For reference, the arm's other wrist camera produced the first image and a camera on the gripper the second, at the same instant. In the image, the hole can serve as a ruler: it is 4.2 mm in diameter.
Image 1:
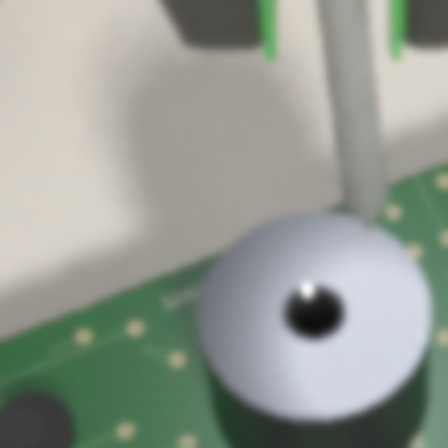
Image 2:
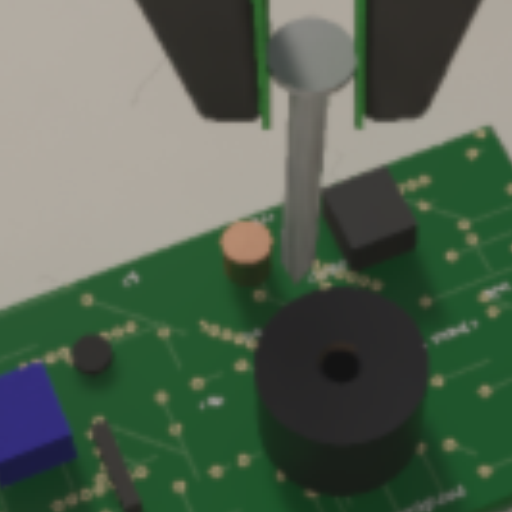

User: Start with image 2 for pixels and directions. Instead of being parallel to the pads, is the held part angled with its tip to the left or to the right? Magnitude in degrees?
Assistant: 3° left
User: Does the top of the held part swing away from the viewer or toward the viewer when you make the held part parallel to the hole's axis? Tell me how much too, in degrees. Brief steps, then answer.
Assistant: If it were straight, the held part would be seen about 29° from end-on
It's seen about 28° from end-on
Its top leans 29 - 28 = 1° toward the viewer, so its tip points away from the viewer
Answer: 1° away
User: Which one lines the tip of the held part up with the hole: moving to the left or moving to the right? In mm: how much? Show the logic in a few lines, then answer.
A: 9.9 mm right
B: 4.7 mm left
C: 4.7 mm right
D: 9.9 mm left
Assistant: Tip at (296, 281), hole at (341, 363)
Gap along the axis ≈ 16.3 mm
Pushed straight in, it lands at (297, 352)
Its miss has a component of 43.7 px to the left
Scale that way ≈ 9.24 px/mm
Offset = 43.7 / 9.24 = 4.7 mm
Answer: C
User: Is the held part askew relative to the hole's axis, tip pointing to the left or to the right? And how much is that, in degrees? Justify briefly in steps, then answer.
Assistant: Tip at (296, 281)
30 mm back along its center line: (307, 119)
If it were straight, that would be at (292, 118)
The difference has a component of 14.9 px to the right
At about 11.5 px/mm, that's 14.9 / 11.5 = 1.3 mm
Its top leans asin(1.3 / 30) = 2° that way, so its tip points to the left
Answer: 2° left
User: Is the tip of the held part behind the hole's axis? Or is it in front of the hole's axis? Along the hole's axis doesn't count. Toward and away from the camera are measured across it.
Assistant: Behind
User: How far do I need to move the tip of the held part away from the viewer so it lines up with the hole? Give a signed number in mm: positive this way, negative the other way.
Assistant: -1.3
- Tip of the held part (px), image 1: (369, 227)
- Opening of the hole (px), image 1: (314, 312)
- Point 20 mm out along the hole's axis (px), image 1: (305, 188)
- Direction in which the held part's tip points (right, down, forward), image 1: [0.08, 0.52, 0.85]
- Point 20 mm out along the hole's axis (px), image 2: (343, 275)
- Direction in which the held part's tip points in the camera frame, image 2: [-0.03, 0.51, 0.86]
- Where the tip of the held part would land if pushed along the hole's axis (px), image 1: (372, 326)
